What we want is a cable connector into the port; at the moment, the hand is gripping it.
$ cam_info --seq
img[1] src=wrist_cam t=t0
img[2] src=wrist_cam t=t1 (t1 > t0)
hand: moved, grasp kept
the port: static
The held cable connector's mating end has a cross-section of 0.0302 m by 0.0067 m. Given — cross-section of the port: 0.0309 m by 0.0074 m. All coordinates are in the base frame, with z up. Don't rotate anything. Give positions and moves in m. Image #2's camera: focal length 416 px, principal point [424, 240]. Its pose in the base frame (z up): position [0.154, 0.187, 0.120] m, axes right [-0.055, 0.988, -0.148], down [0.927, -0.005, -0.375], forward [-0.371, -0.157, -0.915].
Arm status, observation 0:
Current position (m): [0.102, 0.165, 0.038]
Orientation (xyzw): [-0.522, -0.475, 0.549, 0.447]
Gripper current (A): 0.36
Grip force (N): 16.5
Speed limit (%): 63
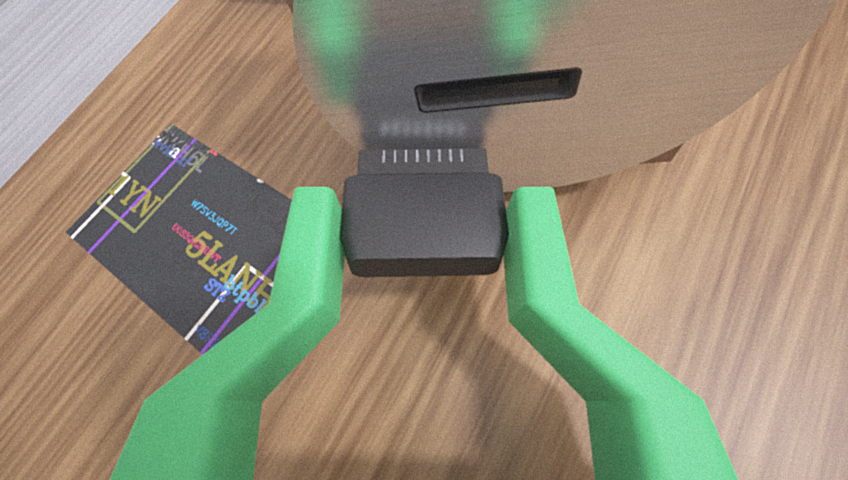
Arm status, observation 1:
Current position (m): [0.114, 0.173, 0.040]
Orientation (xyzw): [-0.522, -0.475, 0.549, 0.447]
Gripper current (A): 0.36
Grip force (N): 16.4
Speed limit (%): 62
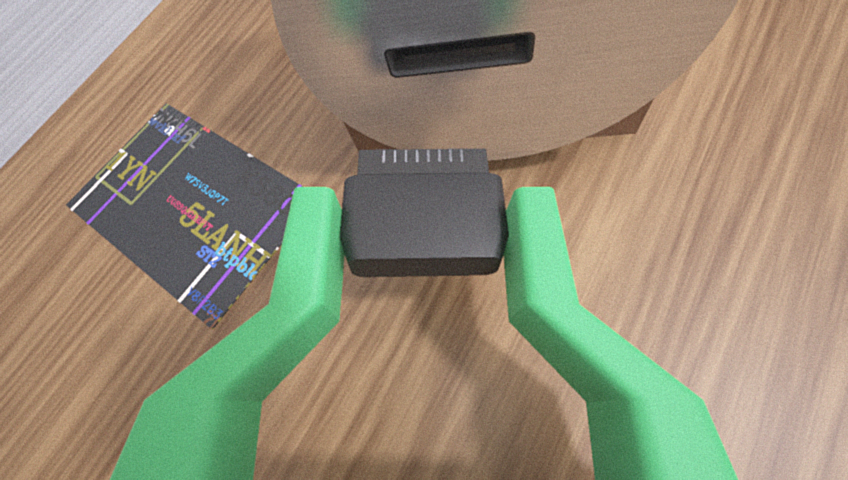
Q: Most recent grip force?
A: 16.4 N

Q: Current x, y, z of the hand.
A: [0.114, 0.173, 0.040]
